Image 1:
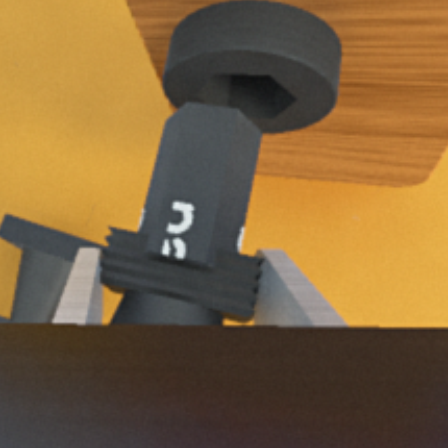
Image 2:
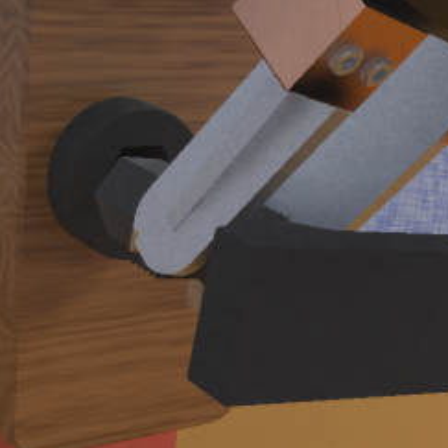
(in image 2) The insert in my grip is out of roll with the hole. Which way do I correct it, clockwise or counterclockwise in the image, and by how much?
Counterclockwise, by 5.8°.

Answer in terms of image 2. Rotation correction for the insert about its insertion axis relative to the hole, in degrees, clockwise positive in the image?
-5.8

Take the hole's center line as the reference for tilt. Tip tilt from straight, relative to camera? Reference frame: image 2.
2.2° away from the camera.

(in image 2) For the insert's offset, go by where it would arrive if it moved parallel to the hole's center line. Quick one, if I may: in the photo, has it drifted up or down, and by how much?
Down, 2.4 mm

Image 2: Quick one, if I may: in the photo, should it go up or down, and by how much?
Up, 2.4 mm

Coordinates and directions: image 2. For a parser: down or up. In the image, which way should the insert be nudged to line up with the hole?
up

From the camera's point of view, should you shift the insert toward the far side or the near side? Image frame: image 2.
The far side
